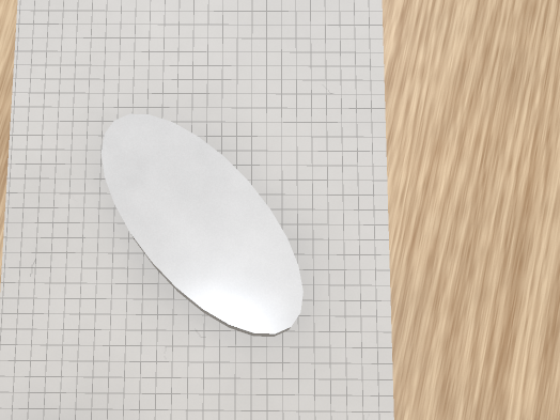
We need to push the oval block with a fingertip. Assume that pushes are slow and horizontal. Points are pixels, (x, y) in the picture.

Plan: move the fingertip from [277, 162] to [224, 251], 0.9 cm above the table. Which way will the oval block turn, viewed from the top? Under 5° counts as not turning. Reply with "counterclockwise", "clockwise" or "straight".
clockwise
